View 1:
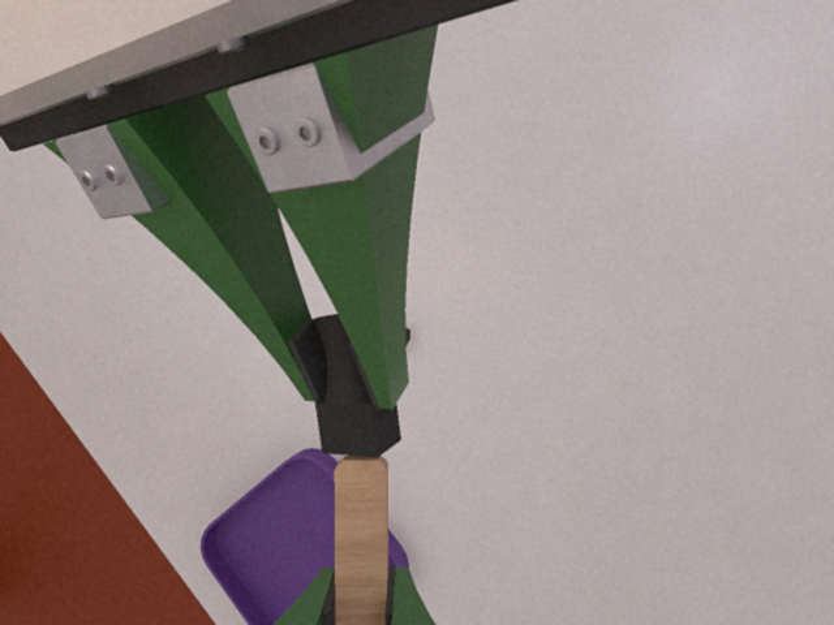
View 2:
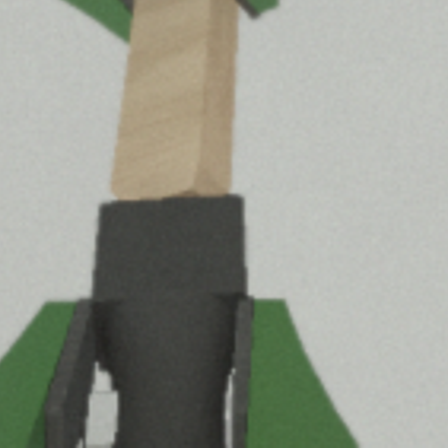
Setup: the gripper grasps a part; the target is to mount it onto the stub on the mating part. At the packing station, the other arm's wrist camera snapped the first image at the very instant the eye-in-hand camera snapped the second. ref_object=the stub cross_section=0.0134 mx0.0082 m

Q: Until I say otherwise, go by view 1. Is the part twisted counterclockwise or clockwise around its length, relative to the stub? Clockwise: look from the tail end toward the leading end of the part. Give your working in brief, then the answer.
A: Across its leading end, its midline runs from (335, 444) to (390, 448)
Matched to the stub, that would run from (328, 450) to (395, 442)
So it's rolled about 28° clockwise
=> Clockwise

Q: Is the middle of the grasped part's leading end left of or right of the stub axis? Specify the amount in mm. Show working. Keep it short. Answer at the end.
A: Leading end at (362, 446), stub at (362, 457)
Gap along the axis ≈ 2.5 mm
Pushed straight on, it lands at (362, 456)
Its miss has a component of 0.2 px right
Scale that way ≈ 3.75 px/mm
Offset = 0.2 / 3.75 = 0.1 mm
=> 0.1 mm right

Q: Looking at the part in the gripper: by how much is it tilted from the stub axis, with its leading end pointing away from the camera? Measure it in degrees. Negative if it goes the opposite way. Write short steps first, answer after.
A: If it were straight, the part would be seen about 75° from end-on
It's seen about 71° from end-on
Its tail end leans 75 - 71 = 4° closer to the camera, so its leading end points farther from the camera
=> 4

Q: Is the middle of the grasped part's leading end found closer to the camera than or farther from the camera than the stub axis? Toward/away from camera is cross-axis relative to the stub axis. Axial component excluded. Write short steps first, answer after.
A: View 1: leading end at (362, 446), stub at (362, 457)
View 2: leading end at (173, 231), stub at (168, 207)
Let g be the gap along the axis, d the offset away from view 1's camera, and s the offset to the right in view 1
s ≈ 0.1 mm
In view 1 it looks 2.9 mm out along the axis: 0.96 g + 0.29 d = 2.9
In view 2 it looks 0.9 mm across the axis (right is positive): 0.65 d - 0.76 s = 0.9
Solving: g = 2.6 mm, d = 1.5 mm
=> Farther

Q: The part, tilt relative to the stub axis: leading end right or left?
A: Right

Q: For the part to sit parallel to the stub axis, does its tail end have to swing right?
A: Yes
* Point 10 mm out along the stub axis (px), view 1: (361, 420)
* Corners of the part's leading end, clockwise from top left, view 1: (320, 453), (348, 436), (402, 439), (377, 458)
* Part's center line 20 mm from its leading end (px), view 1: (352, 374)
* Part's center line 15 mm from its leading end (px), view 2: (171, 341)
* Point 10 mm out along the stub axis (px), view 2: (161, 282)
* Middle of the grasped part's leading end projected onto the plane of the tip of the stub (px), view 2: (175, 212)

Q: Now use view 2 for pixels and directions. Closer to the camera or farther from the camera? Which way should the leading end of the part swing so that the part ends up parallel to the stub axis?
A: Closer

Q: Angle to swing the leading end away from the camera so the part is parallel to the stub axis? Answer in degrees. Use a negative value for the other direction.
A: -8
